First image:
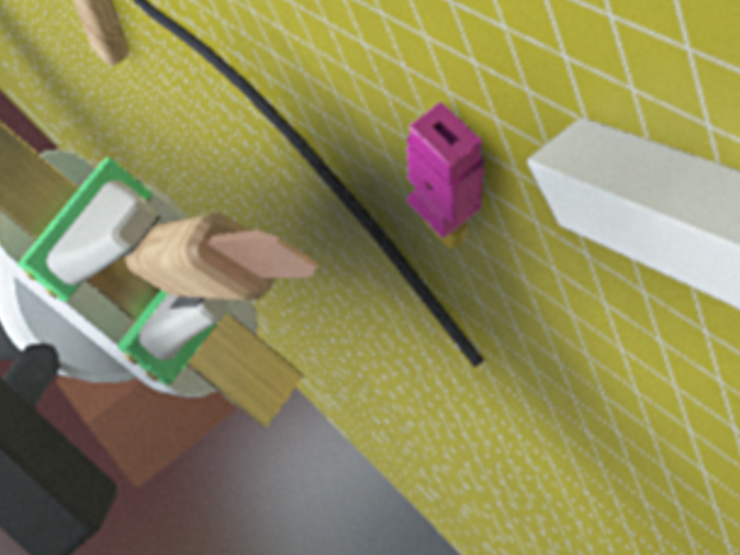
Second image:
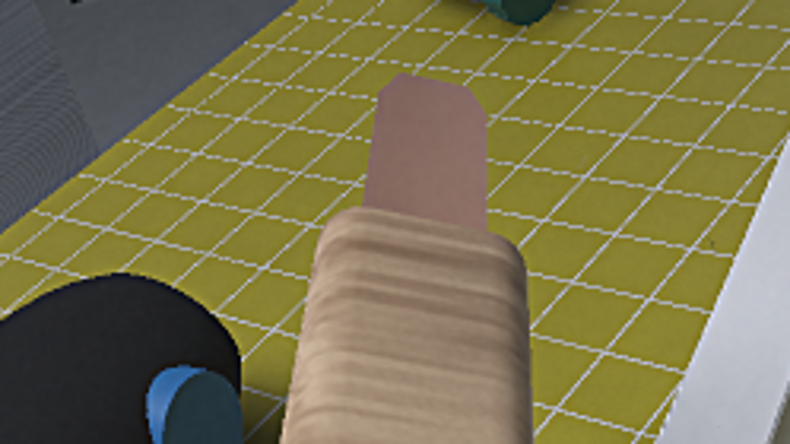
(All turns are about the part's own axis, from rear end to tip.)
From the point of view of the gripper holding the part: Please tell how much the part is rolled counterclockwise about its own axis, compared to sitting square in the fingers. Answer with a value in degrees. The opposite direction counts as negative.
-7

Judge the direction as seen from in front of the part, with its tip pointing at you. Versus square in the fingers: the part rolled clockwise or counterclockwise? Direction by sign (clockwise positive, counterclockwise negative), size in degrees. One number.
-7

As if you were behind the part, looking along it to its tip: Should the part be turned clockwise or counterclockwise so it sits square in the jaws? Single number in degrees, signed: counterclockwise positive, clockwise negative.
7

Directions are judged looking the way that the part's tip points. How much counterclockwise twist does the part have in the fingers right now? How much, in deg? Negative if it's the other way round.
-7

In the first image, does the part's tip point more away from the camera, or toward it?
Toward
